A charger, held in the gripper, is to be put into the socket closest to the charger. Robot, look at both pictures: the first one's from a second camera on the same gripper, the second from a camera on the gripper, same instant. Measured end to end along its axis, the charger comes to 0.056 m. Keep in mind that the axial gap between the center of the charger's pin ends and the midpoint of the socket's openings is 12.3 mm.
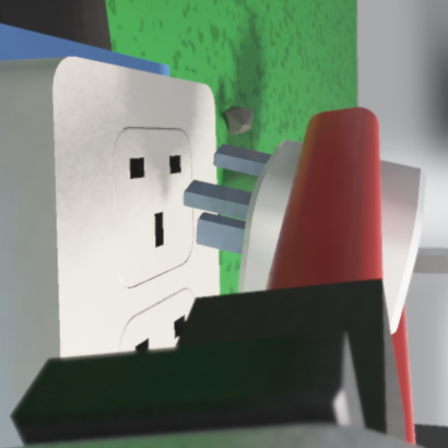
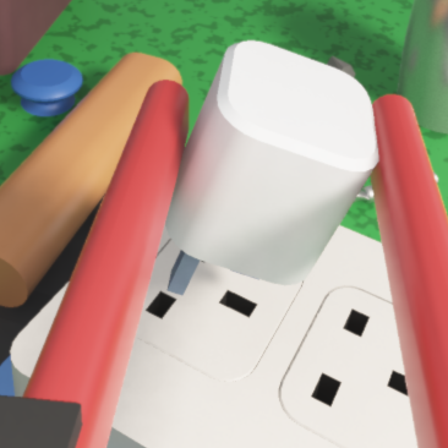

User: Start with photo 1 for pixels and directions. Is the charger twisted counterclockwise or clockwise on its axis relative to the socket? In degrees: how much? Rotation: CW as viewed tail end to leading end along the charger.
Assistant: Counterclockwise, 23 deg

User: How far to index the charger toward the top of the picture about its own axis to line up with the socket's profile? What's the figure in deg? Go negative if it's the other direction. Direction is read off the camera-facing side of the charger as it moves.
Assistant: 23

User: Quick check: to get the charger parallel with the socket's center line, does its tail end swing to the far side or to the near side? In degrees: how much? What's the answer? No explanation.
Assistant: Near side, 8 deg

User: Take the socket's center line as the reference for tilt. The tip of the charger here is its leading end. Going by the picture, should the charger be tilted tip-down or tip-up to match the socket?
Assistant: tip-down

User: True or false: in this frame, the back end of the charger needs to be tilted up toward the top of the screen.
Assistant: True

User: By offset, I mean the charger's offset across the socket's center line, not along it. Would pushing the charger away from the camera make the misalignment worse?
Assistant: No

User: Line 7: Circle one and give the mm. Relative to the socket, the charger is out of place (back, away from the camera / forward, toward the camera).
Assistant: Forward, toward the camera, 0.8 mm

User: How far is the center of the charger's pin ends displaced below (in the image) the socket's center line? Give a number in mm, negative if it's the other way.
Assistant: 0.6

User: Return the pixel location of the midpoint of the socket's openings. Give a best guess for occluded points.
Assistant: [158, 201]

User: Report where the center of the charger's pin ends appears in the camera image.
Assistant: [200, 203]

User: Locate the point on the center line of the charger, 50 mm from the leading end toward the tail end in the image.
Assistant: [387, 246]

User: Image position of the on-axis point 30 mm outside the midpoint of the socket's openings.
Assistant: [265, 201]

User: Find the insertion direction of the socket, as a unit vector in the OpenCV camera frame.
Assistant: [-0.98, 0.02, 0.20]

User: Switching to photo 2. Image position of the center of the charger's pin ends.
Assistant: [217, 261]

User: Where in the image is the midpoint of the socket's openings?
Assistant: [213, 291]

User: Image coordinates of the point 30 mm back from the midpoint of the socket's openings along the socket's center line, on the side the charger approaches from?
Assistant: [223, 208]

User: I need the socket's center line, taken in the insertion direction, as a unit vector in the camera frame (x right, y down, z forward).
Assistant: [-0.10, 0.86, 0.51]

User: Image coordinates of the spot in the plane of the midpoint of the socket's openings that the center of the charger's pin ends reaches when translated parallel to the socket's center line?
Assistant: [213, 294]

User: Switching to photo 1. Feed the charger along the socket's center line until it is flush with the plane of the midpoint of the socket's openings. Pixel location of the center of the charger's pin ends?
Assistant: [157, 203]

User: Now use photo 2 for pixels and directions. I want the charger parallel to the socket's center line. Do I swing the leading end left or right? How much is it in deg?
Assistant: Right, 15 deg
